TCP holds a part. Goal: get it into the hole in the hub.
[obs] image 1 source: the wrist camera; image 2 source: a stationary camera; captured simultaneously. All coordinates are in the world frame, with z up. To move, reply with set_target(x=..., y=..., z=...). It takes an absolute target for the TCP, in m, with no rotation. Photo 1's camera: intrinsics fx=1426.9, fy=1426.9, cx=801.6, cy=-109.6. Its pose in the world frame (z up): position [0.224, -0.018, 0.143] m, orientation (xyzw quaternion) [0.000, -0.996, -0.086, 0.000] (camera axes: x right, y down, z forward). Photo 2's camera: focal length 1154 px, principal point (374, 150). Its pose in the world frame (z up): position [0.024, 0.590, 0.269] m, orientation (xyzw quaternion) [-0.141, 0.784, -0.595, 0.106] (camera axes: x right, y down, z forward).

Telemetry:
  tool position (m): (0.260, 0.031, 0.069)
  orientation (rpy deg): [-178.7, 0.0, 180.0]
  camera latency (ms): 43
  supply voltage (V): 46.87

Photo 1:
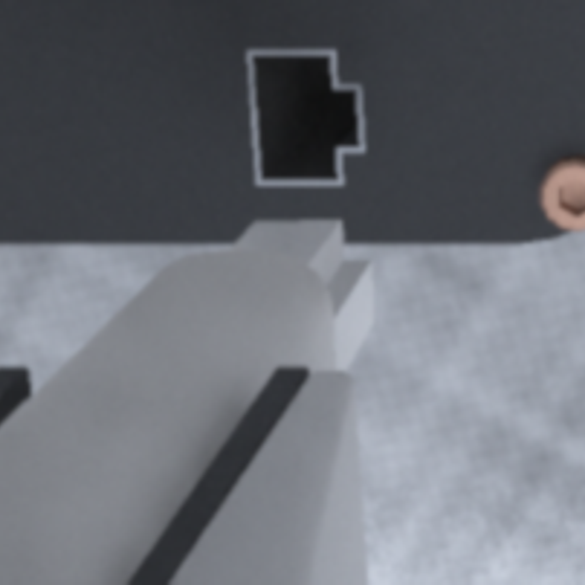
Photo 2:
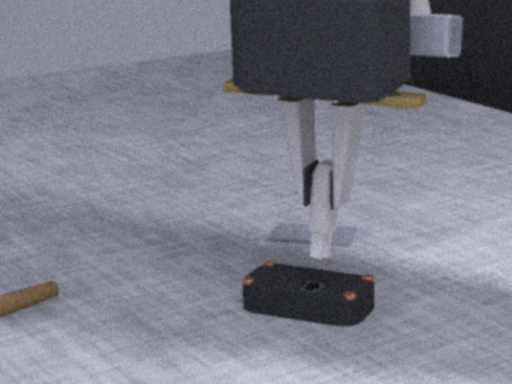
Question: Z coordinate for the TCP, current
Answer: 0.069 m
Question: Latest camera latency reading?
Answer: 43 ms
